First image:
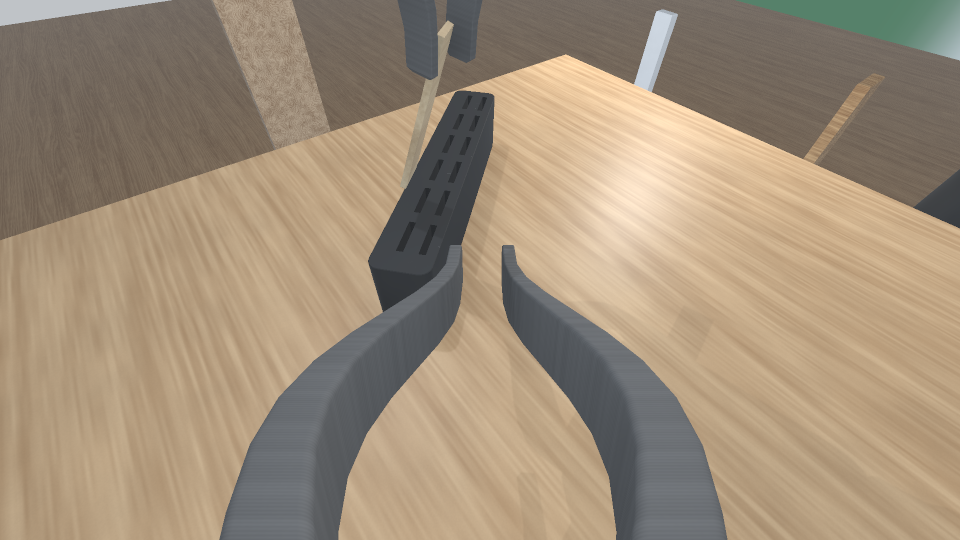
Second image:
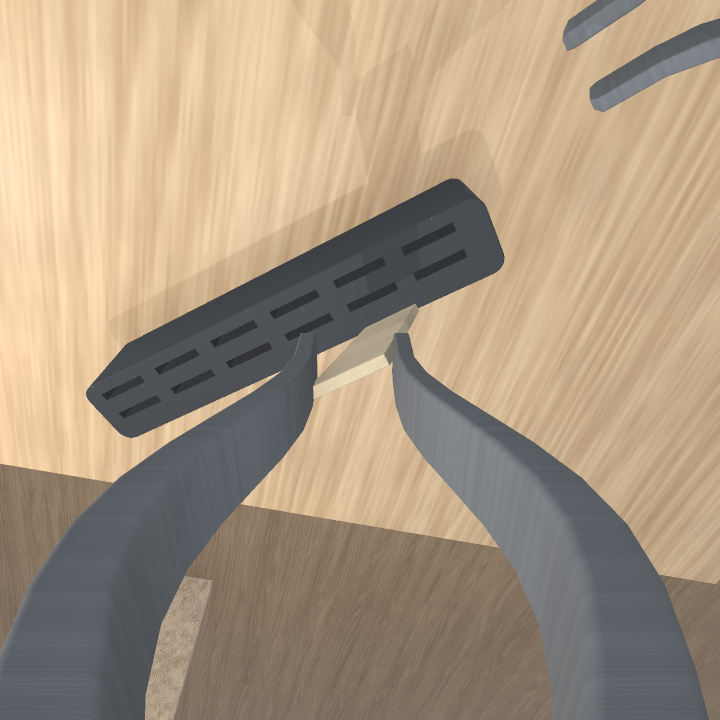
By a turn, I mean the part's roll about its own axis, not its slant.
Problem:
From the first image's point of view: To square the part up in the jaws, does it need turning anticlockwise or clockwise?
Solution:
clockwise
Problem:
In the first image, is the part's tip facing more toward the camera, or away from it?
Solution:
away
